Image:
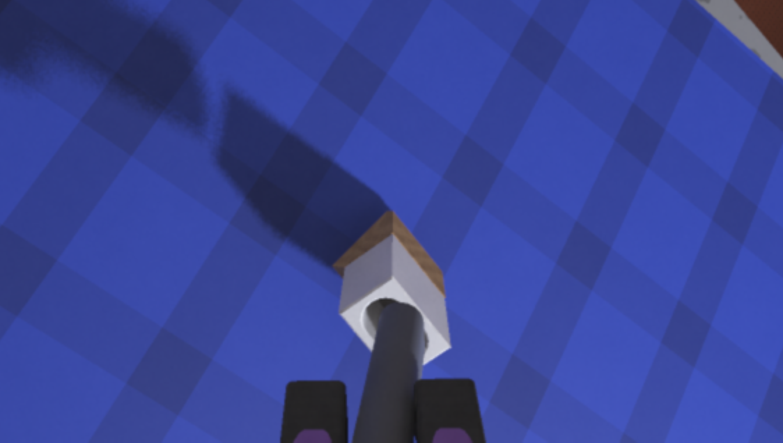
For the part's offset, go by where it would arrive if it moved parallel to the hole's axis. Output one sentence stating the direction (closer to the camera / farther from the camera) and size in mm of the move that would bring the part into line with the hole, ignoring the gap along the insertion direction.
Move it 4 mm farther from the camera.
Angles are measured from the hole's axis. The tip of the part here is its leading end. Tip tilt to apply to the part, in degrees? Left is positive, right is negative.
+6°
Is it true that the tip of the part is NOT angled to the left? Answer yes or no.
yes
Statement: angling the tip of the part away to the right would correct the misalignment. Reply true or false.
false
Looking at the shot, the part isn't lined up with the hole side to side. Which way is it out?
Right
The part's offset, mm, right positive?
1 mm
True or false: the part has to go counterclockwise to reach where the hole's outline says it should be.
True.
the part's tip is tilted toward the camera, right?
yes
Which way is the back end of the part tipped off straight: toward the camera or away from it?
The back end is tipped away from the camera.
